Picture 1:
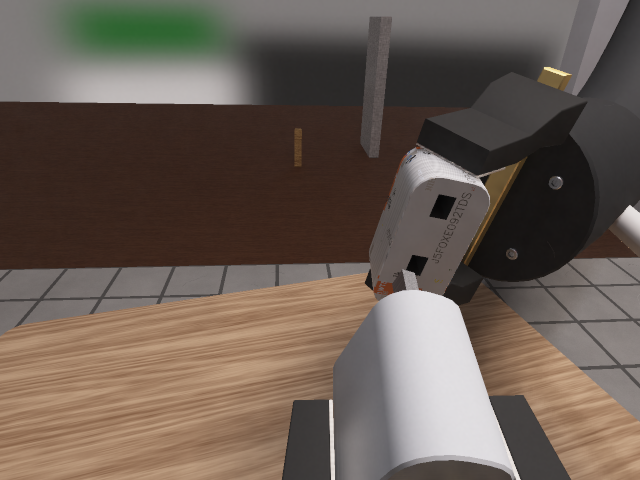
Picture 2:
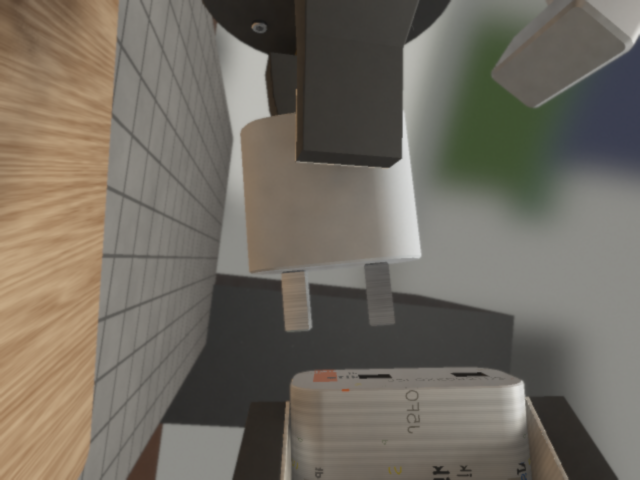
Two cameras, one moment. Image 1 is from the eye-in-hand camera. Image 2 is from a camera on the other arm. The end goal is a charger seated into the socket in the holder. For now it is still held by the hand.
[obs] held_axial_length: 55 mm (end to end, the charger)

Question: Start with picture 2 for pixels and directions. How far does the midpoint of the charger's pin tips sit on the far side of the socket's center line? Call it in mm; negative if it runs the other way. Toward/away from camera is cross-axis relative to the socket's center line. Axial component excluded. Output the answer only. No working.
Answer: 6.6

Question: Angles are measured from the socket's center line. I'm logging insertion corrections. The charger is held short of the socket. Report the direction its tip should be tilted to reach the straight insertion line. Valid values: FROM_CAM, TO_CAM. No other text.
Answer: TO_CAM

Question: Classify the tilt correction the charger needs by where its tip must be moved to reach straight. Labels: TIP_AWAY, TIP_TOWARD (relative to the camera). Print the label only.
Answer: TIP_TOWARD

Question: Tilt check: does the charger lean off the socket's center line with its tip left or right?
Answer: Right

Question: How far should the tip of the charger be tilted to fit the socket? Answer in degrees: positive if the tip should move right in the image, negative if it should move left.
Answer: -3°

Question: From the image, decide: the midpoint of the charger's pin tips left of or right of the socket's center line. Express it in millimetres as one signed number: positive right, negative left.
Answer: -19.5

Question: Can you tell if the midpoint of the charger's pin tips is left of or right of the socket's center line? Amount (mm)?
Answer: 19.5 mm left

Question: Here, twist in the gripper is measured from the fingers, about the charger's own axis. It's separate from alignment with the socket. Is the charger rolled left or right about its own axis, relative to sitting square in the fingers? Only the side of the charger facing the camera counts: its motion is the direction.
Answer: Left

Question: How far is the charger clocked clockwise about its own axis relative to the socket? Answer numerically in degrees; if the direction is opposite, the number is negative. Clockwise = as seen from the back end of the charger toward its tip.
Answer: 9

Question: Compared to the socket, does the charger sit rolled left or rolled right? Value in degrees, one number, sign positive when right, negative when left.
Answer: -9
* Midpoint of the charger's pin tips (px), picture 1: (386, 301)
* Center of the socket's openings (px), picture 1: (428, 237)
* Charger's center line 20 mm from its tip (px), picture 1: (394, 357)
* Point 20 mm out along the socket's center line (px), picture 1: (443, 281)
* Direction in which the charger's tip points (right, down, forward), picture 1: [0.02, -0.63, 0.77]
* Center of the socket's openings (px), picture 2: (421, 375)
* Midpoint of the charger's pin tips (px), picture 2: (340, 327)
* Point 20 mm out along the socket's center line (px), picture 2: (416, 289)
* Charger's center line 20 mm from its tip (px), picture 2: (333, 251)
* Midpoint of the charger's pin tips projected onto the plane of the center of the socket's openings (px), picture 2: (341, 370)
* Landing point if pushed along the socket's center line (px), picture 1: (382, 278)

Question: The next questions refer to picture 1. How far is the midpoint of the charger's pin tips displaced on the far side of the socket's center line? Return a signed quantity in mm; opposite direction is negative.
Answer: 11.9

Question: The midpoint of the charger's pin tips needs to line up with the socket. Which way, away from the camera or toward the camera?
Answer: Toward
